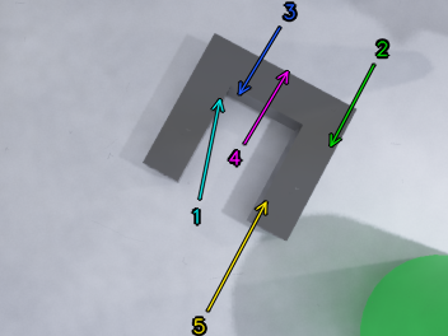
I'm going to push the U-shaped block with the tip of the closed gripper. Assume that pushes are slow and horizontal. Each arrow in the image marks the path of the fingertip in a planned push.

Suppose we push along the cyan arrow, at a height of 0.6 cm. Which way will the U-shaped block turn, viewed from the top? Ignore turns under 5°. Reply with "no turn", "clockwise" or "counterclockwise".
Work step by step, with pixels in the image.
The push goes from (199, 198) to (219, 100).
In the image, it goes mostly up.
The center of mass is at (253, 128).
The push's line passes left of the center of mass.
Pushing up, left of the center of mass, turns it clockwise.
Answer: clockwise
